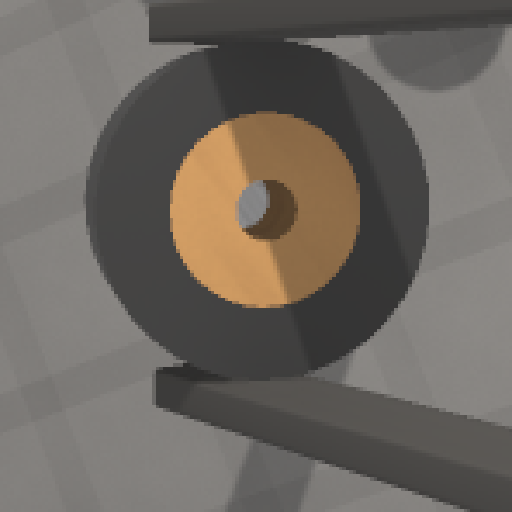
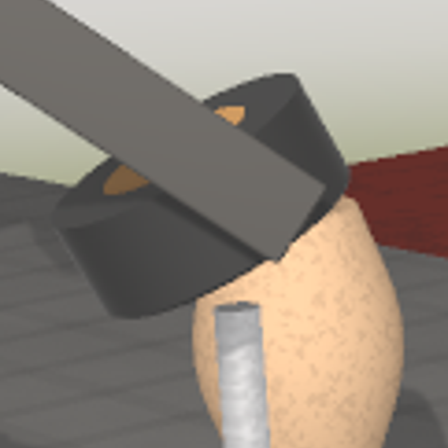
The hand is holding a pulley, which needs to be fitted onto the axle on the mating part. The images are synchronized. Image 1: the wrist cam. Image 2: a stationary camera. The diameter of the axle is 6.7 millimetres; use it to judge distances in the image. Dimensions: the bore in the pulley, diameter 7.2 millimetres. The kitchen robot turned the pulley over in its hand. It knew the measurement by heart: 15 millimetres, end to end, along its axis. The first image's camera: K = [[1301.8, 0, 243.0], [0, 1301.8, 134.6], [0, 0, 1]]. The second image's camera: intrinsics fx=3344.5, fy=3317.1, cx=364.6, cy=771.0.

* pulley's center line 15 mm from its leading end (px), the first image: (265, 209)
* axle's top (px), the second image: (236, 306)
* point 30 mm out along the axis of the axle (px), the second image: (220, 93)
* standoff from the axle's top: 9.4 mm
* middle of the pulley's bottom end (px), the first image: (240, 200)
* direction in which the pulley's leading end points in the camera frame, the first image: [-0.20, -0.03, 0.98]
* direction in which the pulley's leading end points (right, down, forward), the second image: [0.48, 0.78, 0.39]
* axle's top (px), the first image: (253, 210)

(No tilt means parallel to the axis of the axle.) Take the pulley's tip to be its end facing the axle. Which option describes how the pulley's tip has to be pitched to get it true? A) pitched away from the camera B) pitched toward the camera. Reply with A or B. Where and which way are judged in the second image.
B

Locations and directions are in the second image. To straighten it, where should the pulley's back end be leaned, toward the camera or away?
It should be leaned away from the camera.
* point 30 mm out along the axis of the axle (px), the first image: (186, 229)
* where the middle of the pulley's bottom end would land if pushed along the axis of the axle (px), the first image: (258, 195)

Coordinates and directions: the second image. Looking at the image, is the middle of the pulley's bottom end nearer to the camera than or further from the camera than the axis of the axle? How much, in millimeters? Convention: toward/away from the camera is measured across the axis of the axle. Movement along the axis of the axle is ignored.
nearer, 2.1 mm

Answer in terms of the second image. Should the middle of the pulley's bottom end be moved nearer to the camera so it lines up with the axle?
no

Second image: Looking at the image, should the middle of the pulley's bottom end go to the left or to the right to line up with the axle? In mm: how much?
right, 0.4 mm
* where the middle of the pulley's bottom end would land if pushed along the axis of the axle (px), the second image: (234, 310)

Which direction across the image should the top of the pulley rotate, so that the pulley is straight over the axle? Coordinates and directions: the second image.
Right
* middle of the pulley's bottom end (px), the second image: (229, 243)
